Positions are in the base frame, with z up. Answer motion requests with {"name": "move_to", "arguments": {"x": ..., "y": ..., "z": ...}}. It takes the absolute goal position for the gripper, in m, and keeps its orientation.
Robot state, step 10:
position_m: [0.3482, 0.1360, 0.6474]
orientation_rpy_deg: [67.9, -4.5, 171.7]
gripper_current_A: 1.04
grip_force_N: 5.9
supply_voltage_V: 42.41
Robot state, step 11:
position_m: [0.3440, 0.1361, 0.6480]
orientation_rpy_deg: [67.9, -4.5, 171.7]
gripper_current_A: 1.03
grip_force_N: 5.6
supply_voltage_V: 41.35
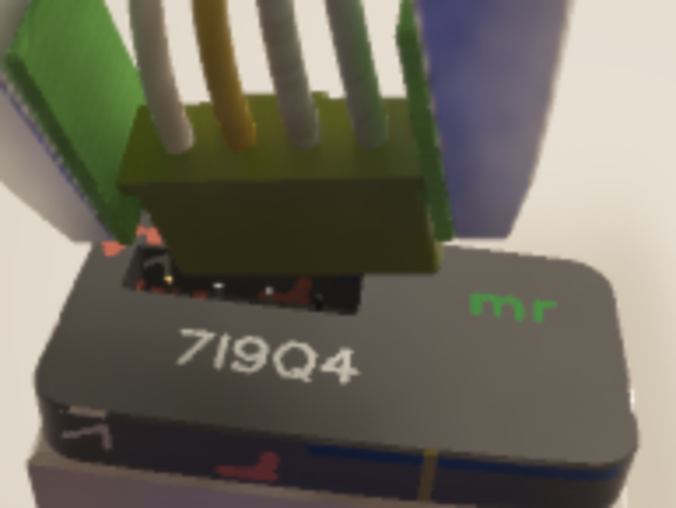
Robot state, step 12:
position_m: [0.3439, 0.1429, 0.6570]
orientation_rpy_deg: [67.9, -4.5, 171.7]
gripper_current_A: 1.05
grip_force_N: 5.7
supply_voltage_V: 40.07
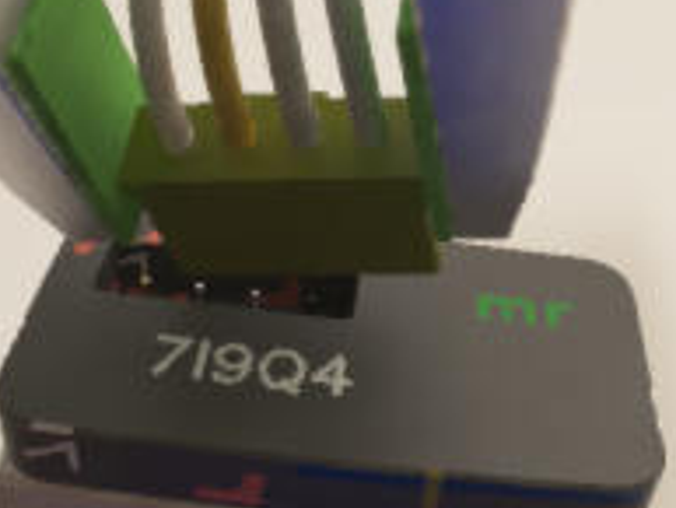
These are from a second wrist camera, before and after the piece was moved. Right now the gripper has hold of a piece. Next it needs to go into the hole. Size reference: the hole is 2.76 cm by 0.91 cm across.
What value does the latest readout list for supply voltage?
40.07 V

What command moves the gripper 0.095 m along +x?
{"name": "move_to", "arguments": {"x": 0.4389, "y": 0.1429, "z": 0.6570}}
